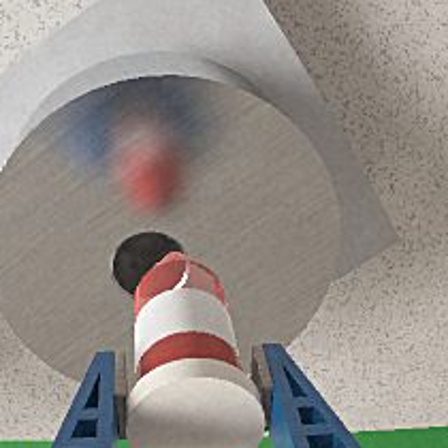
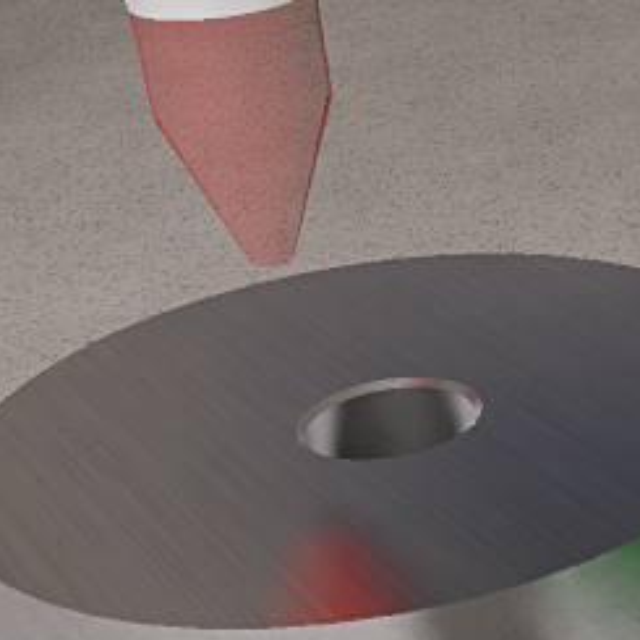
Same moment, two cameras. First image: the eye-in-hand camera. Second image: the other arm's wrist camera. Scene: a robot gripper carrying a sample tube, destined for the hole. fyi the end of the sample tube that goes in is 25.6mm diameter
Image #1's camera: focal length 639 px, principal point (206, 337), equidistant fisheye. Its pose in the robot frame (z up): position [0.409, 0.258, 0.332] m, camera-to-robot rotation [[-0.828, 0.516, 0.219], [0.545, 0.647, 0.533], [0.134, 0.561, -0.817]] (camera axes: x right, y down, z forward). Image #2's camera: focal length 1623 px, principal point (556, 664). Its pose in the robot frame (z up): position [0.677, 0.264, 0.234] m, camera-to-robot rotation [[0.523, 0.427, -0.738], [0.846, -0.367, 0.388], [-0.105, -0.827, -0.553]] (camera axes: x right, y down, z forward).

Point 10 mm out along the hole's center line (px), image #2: (378, 355)
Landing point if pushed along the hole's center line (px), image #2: (302, 404)
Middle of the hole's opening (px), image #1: (149, 268)
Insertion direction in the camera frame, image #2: [0.10, 0.83, 0.55]
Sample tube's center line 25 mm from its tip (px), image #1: (180, 303)
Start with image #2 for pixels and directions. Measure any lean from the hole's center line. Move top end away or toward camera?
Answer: away
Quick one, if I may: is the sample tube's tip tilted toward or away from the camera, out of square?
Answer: Away
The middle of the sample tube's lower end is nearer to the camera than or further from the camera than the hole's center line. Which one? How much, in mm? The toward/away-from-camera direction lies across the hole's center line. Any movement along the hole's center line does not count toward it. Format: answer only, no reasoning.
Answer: 10.4 mm further
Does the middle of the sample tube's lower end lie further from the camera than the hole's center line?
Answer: Yes
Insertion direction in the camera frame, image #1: [-0.13, -0.56, 0.82]
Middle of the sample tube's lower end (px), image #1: (175, 260)
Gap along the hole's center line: 23.6 mm
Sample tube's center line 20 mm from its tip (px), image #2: (247, 125)
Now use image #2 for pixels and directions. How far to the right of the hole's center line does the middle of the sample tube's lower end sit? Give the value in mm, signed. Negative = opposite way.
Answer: -12.8
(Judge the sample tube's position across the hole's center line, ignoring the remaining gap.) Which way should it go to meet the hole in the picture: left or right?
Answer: Right
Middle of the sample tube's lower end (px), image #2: (272, 259)
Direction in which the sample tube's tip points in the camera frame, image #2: [0.08, 0.81, 0.58]
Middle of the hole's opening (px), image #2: (389, 416)
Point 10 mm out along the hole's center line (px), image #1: (151, 281)
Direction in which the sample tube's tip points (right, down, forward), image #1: [-0.10, -0.58, 0.81]
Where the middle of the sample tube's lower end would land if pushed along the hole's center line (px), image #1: (168, 229)
